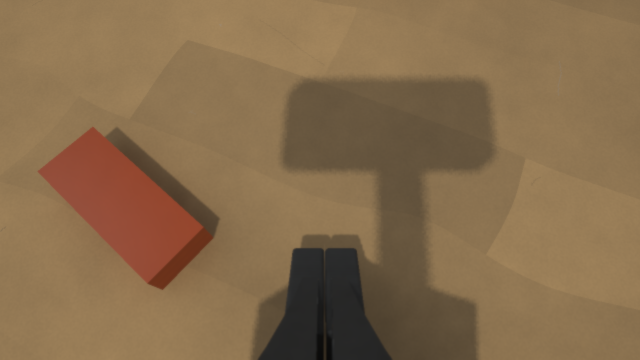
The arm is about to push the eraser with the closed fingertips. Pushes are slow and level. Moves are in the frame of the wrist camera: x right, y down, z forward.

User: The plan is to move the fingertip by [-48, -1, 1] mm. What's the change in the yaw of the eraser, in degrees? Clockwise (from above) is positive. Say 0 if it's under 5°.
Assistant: 16
